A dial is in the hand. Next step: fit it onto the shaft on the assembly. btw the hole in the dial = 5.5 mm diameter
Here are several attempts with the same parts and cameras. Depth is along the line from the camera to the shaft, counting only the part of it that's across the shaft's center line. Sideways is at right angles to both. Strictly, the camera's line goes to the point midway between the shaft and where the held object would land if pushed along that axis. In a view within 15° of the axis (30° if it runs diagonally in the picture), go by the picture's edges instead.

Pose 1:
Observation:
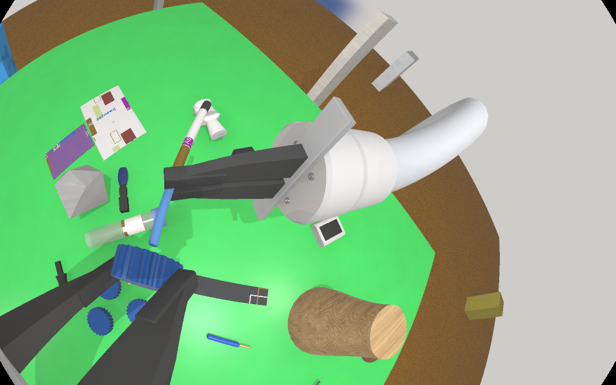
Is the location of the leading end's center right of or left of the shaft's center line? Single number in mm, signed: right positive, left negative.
0.0
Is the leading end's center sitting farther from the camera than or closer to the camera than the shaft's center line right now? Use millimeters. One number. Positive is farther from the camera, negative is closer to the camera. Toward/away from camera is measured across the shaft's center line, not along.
0.0
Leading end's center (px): (150, 257)
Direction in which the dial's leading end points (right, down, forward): [-0.02, -0.84, 0.54]

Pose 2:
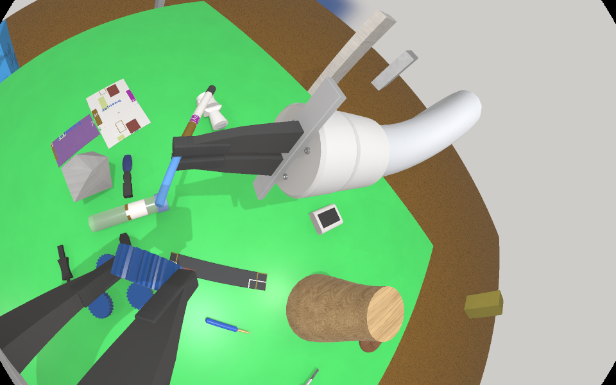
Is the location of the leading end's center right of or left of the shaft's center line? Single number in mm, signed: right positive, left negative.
3.2
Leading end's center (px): (150, 257)
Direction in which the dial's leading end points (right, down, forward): [0.05, -0.84, 0.54]

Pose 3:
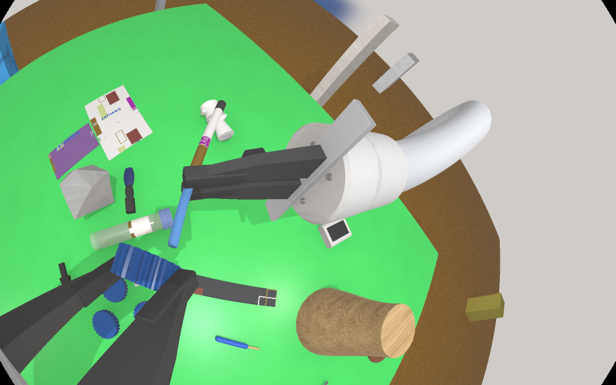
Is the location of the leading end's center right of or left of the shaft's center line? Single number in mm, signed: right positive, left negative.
-8.9
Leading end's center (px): (151, 258)
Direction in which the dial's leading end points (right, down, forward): [0.09, -0.83, 0.55]

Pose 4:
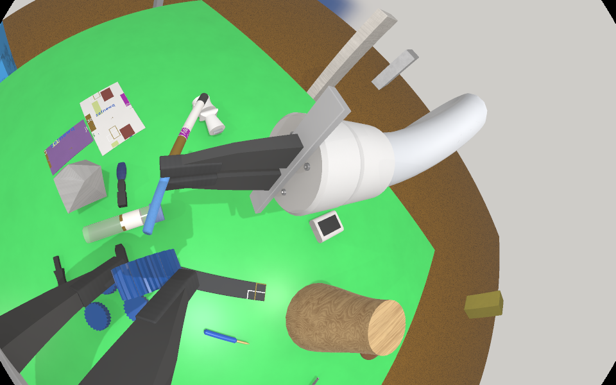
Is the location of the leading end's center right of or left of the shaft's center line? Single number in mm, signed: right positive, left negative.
1.0
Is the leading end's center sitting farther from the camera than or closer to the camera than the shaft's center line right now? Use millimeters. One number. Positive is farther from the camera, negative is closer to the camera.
1.2
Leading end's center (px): (142, 259)
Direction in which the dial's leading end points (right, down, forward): [-0.38, -0.92, 0.08]

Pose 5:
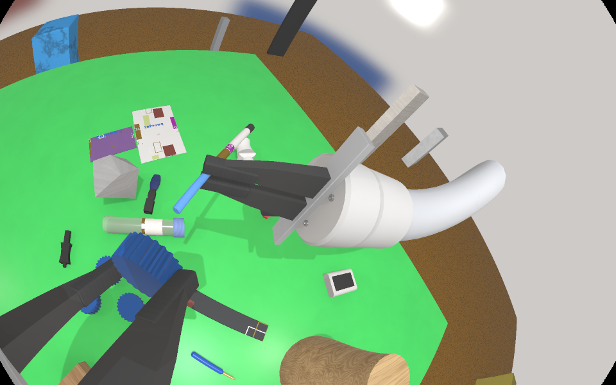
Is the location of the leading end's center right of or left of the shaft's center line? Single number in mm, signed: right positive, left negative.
5.1
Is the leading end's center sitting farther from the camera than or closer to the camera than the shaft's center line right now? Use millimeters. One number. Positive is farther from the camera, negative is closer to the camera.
4.9
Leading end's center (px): (154, 258)
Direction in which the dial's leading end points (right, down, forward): [0.07, -0.54, 0.84]

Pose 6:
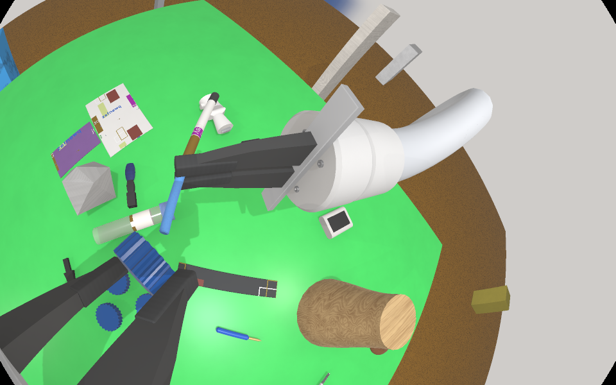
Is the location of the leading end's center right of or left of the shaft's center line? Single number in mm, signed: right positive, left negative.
-0.7
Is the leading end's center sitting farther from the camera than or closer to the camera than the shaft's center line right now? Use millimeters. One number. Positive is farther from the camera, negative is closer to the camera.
3.4
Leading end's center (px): (156, 259)
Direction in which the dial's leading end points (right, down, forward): [0.38, -0.54, 0.75]

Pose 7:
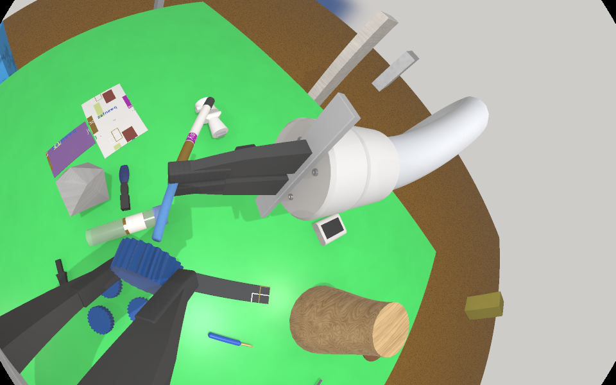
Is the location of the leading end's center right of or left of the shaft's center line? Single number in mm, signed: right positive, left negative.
-0.2
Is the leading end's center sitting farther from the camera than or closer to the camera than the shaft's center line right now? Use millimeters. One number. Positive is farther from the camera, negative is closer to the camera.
3.6
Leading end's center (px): (151, 257)
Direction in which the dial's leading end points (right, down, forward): [-0.01, -0.72, 0.69]
